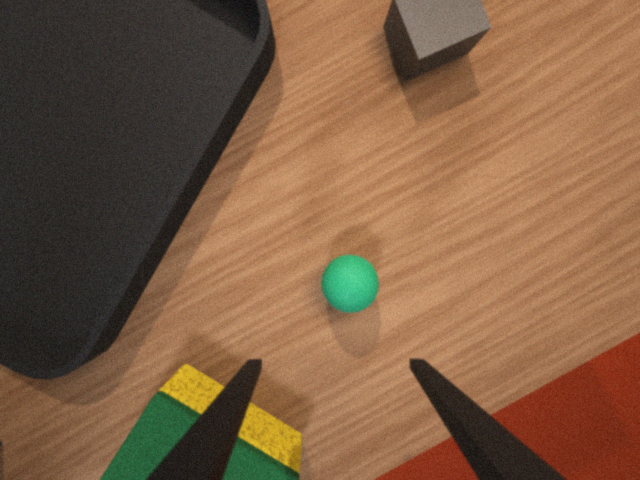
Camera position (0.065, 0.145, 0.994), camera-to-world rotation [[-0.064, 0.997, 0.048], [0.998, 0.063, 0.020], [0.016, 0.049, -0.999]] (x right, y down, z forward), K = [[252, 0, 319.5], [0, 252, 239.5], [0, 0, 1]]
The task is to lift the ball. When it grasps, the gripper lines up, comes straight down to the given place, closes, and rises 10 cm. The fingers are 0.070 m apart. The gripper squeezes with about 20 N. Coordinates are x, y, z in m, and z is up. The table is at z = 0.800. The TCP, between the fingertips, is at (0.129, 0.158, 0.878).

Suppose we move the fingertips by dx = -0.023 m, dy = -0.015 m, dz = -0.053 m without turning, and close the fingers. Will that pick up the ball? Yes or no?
No
